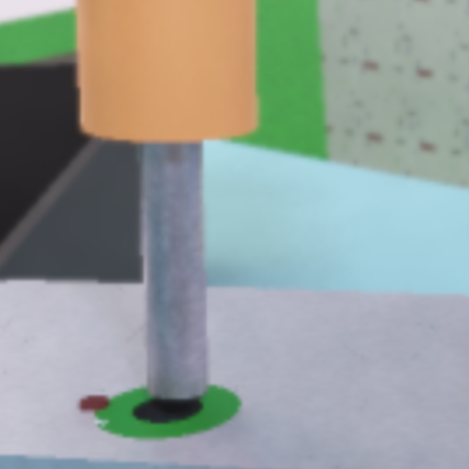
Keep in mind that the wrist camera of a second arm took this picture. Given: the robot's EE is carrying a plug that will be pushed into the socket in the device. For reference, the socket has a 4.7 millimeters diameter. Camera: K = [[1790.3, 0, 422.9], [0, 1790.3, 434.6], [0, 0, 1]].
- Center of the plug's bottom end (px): (178, 398)
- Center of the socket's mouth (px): (167, 409)
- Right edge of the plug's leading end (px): (199, 397)
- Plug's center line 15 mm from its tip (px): (171, 173)
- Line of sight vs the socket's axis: 68°
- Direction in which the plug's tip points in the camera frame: [-0.02, 0.94, 0.33]

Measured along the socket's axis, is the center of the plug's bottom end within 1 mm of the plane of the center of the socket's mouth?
Yes
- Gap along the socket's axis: 0.3 mm
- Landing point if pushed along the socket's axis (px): (178, 402)

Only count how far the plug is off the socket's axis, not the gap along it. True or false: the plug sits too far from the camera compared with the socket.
True

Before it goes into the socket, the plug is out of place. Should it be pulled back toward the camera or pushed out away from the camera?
Pulled back

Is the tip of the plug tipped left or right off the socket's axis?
Left

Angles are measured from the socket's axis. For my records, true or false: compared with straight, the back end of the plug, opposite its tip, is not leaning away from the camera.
False

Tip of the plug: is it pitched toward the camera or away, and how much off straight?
Toward, 3°
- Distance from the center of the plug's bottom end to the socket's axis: 1.4 mm
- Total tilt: 5°
